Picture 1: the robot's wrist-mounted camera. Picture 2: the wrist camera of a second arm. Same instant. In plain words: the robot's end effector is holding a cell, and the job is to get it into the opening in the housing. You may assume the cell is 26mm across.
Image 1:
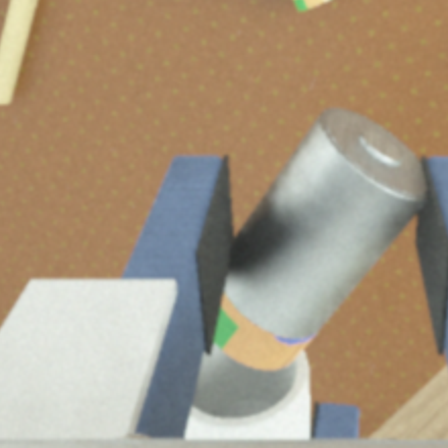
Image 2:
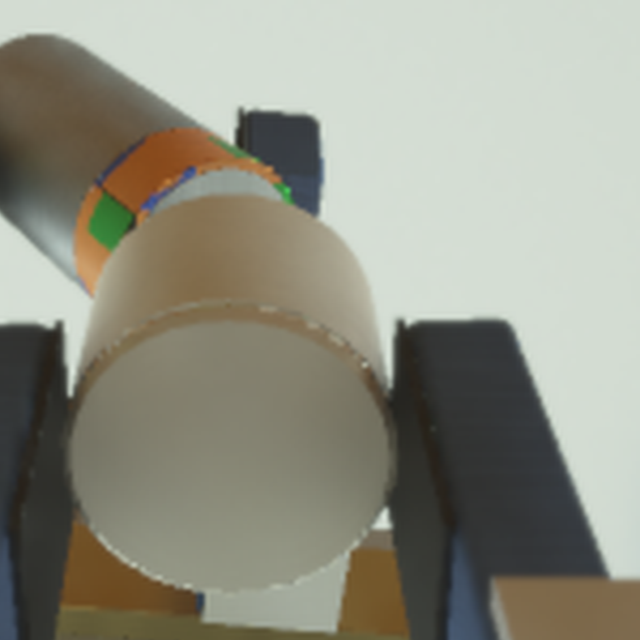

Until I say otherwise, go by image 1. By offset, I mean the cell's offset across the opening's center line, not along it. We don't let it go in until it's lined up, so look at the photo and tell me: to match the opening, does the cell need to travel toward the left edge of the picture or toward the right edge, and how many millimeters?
Toward the left edge, 3.1 mm

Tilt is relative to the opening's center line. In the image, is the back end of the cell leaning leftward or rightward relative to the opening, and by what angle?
Rightward, 32°

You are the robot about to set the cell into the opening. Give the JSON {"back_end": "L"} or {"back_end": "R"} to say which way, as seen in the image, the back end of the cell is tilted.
{"back_end": "R"}

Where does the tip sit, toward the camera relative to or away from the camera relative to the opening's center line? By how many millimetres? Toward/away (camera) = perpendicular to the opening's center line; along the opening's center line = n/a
away, 0.6 mm
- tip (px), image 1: (248, 320)
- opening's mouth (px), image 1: (238, 370)
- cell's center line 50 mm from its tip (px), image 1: (378, 150)
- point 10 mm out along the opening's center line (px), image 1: (235, 337)
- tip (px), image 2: (210, 261)
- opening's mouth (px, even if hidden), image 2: (232, 324)
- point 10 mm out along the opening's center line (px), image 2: (233, 286)
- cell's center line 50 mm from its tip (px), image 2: (31, 120)
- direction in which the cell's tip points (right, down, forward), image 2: [0.52, 0.45, -0.73]
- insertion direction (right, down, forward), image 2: [-0.02, 0.46, -0.89]
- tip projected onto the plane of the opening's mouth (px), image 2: (207, 313)
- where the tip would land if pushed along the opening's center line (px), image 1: (252, 366)
